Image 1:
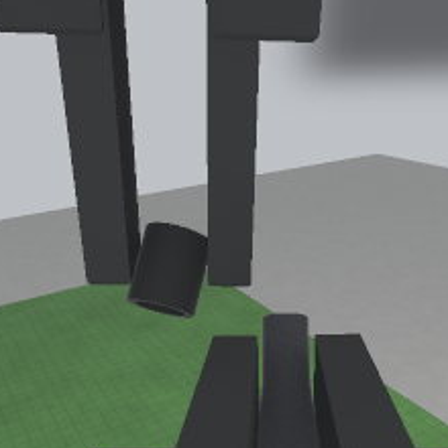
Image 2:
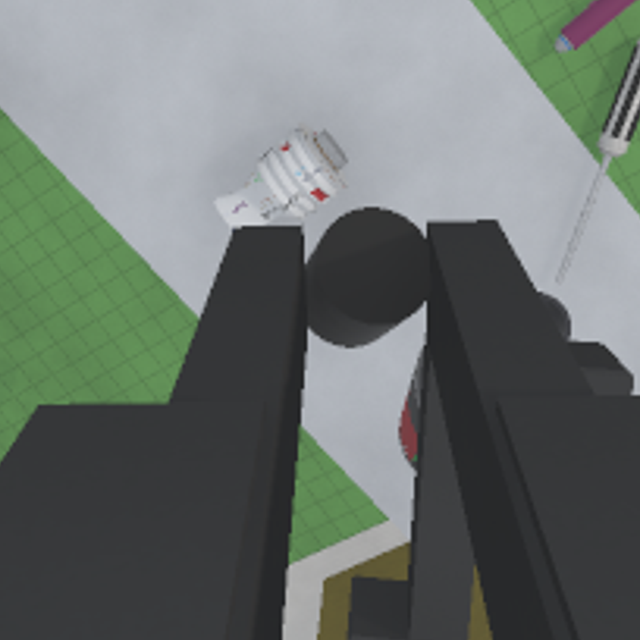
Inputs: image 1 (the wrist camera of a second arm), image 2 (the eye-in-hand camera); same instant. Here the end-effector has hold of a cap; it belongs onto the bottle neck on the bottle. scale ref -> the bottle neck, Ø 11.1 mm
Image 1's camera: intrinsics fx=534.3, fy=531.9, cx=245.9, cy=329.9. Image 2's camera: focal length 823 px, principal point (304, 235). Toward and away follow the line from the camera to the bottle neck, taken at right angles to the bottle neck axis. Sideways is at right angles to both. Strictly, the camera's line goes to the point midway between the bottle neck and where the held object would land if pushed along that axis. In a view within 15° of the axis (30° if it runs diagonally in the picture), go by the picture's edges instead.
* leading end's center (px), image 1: (160, 308)
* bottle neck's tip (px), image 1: (285, 317)
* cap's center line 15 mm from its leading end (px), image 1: (175, 251)
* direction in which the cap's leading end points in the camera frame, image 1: [-0.22, 0.96, -0.14]
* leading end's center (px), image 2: (347, 295)
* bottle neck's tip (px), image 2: (537, 324)
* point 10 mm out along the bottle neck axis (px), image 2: (550, 307)
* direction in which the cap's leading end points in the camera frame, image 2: [-0.16, 0.29, 0.94]
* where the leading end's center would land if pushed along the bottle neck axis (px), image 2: (348, 300)
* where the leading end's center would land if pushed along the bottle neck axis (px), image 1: (160, 320)

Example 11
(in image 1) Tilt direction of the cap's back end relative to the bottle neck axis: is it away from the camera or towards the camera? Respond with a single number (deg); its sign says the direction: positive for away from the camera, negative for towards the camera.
-4

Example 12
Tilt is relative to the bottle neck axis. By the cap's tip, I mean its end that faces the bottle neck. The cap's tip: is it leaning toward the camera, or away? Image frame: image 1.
away

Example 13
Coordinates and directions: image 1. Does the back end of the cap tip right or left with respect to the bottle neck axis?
right

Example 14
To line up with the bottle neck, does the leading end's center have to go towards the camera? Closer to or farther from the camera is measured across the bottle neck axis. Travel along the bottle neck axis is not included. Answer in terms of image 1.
yes

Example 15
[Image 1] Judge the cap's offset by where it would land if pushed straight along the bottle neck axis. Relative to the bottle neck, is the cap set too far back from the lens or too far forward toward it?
Too far back from the lens, 5 mm.

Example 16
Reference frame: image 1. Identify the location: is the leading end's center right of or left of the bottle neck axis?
left
